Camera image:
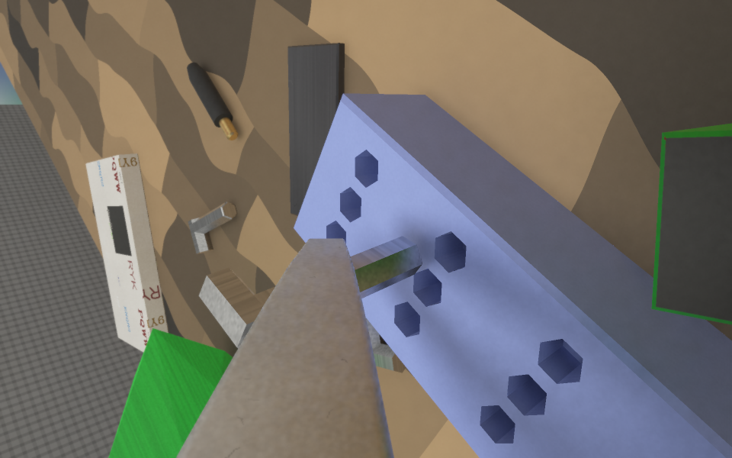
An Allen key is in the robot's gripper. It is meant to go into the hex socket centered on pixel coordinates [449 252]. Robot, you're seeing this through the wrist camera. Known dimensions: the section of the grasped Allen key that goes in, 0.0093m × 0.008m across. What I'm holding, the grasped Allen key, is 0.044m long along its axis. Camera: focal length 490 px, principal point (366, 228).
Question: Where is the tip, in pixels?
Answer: (410, 254)

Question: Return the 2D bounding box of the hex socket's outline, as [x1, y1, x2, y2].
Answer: [434, 232, 466, 272]

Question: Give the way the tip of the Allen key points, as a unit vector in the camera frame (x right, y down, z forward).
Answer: [0.80, -0.29, 0.52]

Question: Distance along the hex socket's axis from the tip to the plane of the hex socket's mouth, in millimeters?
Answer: 4.0 mm

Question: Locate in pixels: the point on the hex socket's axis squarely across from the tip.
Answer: (438, 256)

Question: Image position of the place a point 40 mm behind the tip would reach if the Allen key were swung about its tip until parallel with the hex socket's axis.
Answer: (258, 302)

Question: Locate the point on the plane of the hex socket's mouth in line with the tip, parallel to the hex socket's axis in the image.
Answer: (421, 250)

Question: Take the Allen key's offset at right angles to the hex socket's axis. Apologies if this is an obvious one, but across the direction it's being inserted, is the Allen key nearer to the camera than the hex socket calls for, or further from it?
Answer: further

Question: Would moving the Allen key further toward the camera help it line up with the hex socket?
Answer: Yes

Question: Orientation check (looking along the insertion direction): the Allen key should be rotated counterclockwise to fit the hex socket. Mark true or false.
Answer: False

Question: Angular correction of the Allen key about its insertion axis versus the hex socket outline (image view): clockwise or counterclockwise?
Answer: clockwise

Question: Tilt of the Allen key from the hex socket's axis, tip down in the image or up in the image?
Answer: up

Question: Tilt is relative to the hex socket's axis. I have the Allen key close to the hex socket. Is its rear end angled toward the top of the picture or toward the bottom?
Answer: Bottom

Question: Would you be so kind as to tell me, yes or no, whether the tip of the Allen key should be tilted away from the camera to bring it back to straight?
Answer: Yes

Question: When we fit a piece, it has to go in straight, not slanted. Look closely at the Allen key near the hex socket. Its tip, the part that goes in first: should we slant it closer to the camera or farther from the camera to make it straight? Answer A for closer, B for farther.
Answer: B
